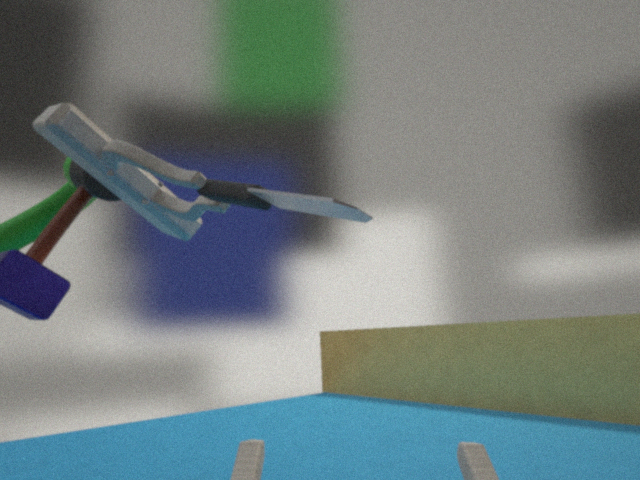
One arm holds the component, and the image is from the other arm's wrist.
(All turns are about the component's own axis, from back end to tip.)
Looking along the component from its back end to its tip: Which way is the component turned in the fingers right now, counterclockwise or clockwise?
Clockwise
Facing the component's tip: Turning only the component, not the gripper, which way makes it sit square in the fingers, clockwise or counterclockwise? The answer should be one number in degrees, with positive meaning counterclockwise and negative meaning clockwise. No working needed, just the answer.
-17
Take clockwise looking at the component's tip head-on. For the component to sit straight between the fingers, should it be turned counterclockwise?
No
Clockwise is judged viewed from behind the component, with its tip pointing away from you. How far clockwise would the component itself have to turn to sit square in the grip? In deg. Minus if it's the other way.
-17
